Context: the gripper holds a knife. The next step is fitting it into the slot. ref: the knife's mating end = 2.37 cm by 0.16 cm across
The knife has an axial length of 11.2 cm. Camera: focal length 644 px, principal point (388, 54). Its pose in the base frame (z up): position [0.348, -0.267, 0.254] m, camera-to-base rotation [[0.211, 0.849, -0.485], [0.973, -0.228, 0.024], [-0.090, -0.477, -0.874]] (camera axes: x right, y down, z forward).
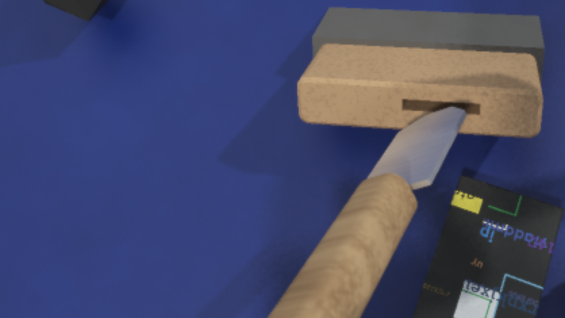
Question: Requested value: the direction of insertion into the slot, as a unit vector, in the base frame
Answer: [-0.73, 0.24, -0.64]
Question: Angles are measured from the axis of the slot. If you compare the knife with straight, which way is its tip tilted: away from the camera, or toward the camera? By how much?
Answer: Toward the camera, 2 degrees
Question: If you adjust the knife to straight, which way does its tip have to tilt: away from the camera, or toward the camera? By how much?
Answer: Away from the camera, 2 degrees
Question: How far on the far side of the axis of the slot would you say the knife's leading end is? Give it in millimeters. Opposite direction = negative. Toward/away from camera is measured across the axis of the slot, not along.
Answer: -5.2
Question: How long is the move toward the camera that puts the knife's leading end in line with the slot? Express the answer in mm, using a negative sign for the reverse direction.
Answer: -5.2
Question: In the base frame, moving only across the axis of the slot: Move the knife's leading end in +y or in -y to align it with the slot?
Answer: -y
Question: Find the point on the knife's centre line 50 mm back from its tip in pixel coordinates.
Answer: (384, 201)
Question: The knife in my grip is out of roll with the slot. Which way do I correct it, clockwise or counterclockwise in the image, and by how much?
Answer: Clockwise, by 29°.
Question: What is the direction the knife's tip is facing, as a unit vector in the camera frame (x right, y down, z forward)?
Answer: [0.34, -0.37, 0.87]
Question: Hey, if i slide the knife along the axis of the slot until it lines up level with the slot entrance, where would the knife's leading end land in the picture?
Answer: (441, 93)
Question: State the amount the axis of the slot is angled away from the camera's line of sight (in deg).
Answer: 27 degrees
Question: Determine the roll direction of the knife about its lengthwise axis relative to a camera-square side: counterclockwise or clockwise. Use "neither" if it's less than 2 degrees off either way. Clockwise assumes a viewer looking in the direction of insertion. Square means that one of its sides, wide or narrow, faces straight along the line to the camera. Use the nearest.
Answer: clockwise
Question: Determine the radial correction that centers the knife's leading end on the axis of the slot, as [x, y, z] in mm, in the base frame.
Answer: [3.1, -1.1, -4.0]
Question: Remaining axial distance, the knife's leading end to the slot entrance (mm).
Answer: 13.6 mm
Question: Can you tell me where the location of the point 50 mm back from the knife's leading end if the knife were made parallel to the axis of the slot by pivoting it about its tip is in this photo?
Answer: (425, 204)
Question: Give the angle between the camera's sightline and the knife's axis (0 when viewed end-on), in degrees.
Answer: 31 degrees
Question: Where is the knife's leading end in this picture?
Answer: (438, 112)
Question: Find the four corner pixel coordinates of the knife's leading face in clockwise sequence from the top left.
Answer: (425, 115), (451, 106), (452, 108), (426, 117)
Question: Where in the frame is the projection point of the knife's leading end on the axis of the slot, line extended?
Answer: (438, 126)
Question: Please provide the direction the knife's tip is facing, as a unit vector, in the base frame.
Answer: [-0.66, 0.43, -0.61]
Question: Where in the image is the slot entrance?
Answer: (441, 107)
